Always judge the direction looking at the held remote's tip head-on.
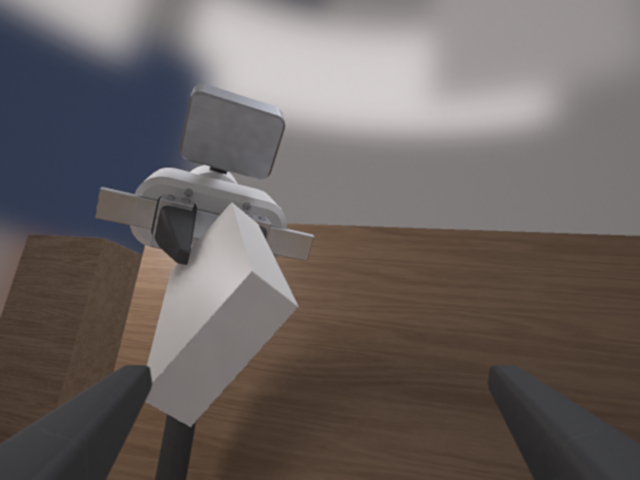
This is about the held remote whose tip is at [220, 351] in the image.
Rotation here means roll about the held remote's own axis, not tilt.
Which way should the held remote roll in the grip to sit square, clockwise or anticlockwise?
Anticlockwise
